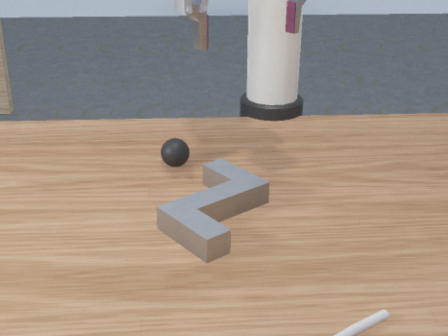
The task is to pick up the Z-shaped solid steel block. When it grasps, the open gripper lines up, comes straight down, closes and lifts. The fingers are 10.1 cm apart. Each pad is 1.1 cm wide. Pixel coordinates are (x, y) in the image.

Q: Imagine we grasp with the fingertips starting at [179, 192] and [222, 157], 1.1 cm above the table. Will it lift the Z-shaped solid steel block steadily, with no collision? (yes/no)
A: no
